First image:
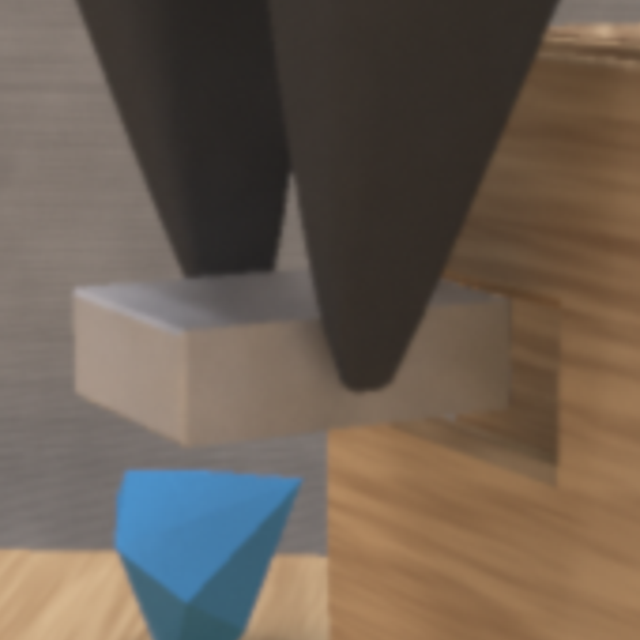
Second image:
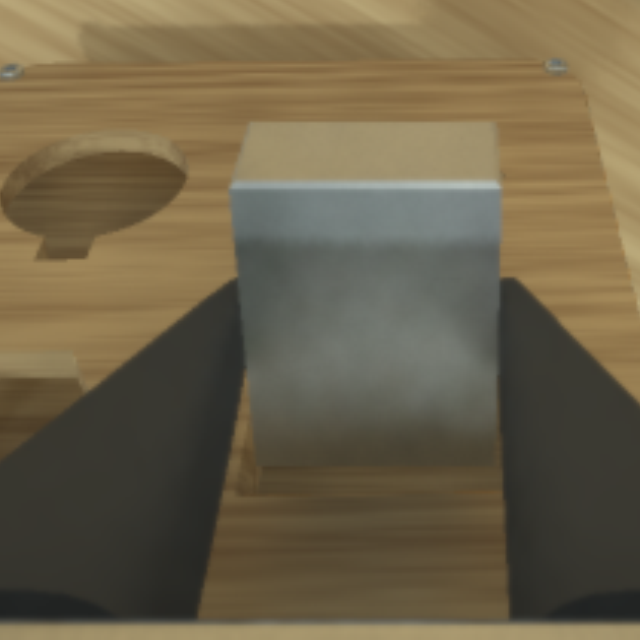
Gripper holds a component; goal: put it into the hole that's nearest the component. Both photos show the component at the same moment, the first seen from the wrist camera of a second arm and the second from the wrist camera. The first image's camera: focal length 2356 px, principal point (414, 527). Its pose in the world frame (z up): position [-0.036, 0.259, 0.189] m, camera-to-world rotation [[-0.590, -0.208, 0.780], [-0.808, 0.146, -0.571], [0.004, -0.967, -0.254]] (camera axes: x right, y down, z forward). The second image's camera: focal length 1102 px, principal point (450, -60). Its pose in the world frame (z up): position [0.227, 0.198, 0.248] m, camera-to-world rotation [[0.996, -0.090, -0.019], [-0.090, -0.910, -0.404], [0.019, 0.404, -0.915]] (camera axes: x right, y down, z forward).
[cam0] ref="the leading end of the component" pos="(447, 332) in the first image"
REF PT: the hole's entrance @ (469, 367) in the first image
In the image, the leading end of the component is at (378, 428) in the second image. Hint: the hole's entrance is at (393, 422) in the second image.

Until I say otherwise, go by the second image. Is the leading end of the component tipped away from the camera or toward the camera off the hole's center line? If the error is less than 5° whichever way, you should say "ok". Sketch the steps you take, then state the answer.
Leading end at (378, 428)
30 mm back along its center line: (372, 255)
If it were straight, that would be at (372, 255)
The difference has a component of 0.0 px toward the camera
At about 5.19 px/mm, that's 0.0 / 5.19 = 0.0 mm
Its rear end leans asin(0.0 / 30) = 0° that way
Answer: ok
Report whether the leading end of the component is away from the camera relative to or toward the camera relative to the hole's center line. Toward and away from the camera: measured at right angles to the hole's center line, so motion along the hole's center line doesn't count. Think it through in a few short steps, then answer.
The second image: leading end at (378, 428), hole at (393, 422)
The first image: leading end at (447, 332), hole at (469, 367)
Let g be the gap along the axis, d the offset away from the second image's camera, and s the offset to the right in the second image
s ≈ -2.1 mm
In the second image it looks -0.7 mm out along the axis: 0.68 g + 0.74 d + 0.01 s = -0.7
In the first image it looks -4.8 mm across the axis (down is positive): 0.99 d - 0.16 s = -4.8
Solving: g = 4.6 mm, d = -5.2 mm
Answer: Toward
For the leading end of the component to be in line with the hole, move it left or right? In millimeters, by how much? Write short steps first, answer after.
Leading end at (378, 428), hole at (393, 422)
Gap along the axis ≈ 4.7 mm
Pushed straight in, it lands at (379, 452)
Its miss has a component of 15.0 px left
Scale that way ≈ 7.02 px/mm
Offset = 15.0 / 7.02 = 2.1 mm
Answer: 2.1 mm right
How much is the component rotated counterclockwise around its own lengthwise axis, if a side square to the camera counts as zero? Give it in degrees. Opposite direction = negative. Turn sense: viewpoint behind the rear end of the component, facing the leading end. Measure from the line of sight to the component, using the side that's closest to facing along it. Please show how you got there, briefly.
Across its leading end, its midline runs from (269, 428) to (488, 428)
Square to the camera, that would run from (268, 435) to (488, 420)
So it's rolled about 5° clockwise
Answer: -5
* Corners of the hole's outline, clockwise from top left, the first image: (396, 272), (552, 312), (549, 470), (396, 415)
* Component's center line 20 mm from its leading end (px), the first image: (313, 346)
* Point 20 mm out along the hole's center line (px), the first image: (338, 381)
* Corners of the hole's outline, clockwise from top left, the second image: (270, 370), (520, 366), (531, 479), (251, 484)
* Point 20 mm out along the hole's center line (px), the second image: (390, 314)
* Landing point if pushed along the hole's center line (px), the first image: (477, 329)
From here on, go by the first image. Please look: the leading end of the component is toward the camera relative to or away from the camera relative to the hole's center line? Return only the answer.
Toward
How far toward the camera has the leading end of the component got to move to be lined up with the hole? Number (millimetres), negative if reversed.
-2.9
